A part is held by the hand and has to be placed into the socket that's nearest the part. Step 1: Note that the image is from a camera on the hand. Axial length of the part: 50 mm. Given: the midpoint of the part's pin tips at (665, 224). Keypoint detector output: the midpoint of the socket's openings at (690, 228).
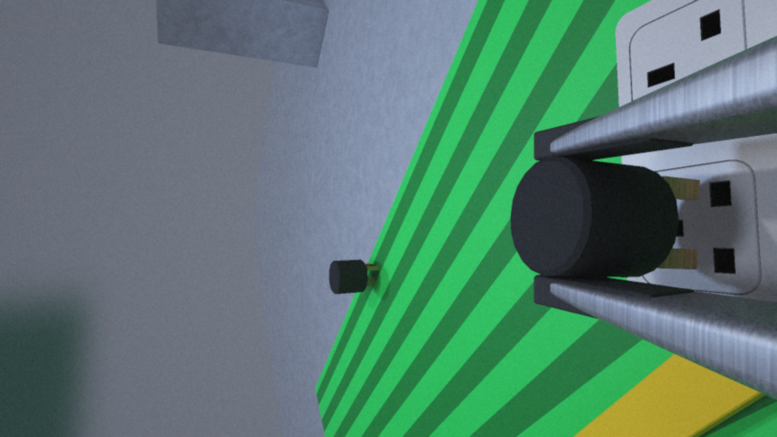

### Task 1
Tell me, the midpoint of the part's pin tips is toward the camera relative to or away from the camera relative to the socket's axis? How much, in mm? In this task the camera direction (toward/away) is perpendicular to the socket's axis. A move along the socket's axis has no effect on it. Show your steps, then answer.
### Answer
Tip at (665, 224), socket at (690, 228)
Gap along the axis ≈ 11.7 mm
Pushed straight in, it lands at (686, 224)
Its miss has a component of 4.6 px away from the camera
Scale that way ≈ 3.07 px/mm
Offset = 4.6 / 3.07 = 1.5 mm
So: 1.5 mm away

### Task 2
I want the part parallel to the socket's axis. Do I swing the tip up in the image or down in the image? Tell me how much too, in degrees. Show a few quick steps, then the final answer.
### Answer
Tip at (665, 224)
30 mm back along its center line: (594, 219)
If it were straight, that would be at (605, 225)
The difference has a component of 5.9 px up in the image
At about 3.16 px/mm, that's 5.9 / 3.16 = 1.9 mm
Its tail end leans asin(1.9 / 30) = 4° that way, so its tip points down in the image
So: 4° up

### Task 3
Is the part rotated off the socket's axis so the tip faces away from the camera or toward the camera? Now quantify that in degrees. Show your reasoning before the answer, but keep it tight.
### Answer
Tip at (665, 224)
30 mm back along its center line: (594, 219)
If it were straight, that would be at (605, 225)
The difference has a component of 11.7 px away from the camera
At about 2.8 px/mm, that's 11.7 / 2.8 = 4.2 mm
Its tail end leans asin(4.2 / 30) = 8° that way, so its tip points toward the camera
So: 8° toward

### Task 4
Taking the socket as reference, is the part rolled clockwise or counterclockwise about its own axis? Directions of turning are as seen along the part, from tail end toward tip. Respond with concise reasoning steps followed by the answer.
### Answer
Across its tip, its midline runs from (663, 265) to (667, 183)
Matched to the socket, that would run from (665, 265) to (665, 183)
So it's rolled about 3° clockwise
So: clockwise

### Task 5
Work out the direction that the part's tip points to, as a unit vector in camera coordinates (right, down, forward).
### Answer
[0.96, 0.06, 0.29]

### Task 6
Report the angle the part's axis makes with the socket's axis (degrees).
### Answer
9
